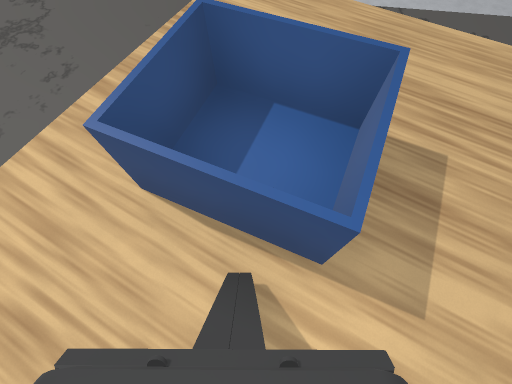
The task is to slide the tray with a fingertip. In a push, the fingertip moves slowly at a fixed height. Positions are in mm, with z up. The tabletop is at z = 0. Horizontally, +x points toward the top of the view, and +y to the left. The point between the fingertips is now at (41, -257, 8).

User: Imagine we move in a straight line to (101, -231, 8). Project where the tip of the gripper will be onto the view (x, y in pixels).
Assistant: (197, 168)

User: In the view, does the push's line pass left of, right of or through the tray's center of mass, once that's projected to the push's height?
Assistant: Left of it

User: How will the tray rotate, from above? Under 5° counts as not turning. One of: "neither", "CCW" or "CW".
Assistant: CW

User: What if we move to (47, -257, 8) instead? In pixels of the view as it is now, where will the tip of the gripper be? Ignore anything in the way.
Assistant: (240, 262)

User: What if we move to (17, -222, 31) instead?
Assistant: (136, 337)
